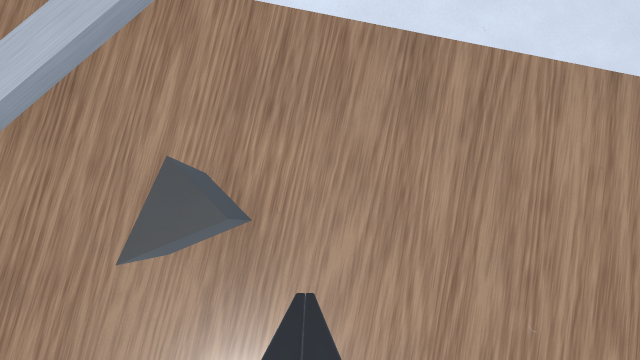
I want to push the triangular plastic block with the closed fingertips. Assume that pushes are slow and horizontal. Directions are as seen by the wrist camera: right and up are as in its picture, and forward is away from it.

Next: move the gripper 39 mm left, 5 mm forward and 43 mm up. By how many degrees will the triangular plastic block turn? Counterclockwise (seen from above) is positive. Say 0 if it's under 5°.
36
